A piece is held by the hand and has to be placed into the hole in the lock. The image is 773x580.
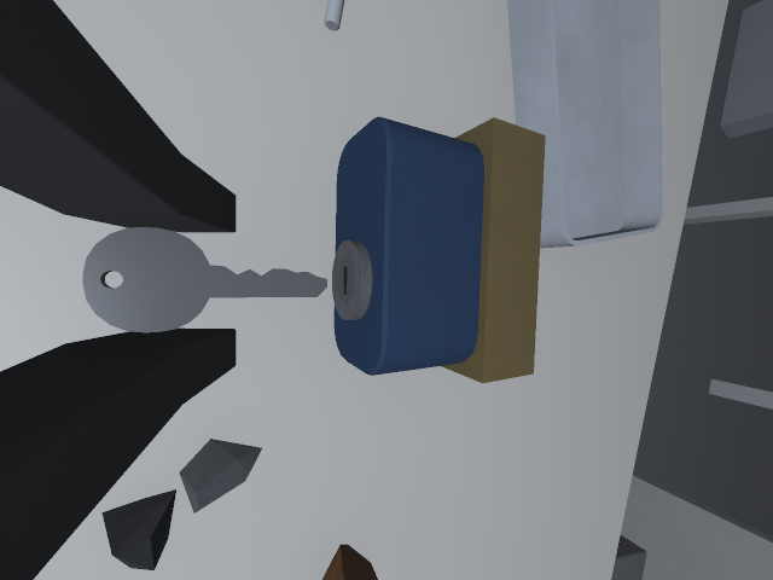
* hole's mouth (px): (345, 280)
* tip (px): (325, 283)
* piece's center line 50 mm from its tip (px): (117, 279)
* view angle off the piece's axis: 72°
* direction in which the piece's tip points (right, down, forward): [0.88, 0.01, 0.48]
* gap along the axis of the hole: 6.0 mm
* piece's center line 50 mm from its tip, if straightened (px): (116, 281)
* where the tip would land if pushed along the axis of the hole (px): (344, 283)

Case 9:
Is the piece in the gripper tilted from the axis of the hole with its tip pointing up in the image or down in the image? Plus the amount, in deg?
0°

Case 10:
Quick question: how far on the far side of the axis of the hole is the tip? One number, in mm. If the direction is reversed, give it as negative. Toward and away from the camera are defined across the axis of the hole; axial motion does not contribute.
0.8

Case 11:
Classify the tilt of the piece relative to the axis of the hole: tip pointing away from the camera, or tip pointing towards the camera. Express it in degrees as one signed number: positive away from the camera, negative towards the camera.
0
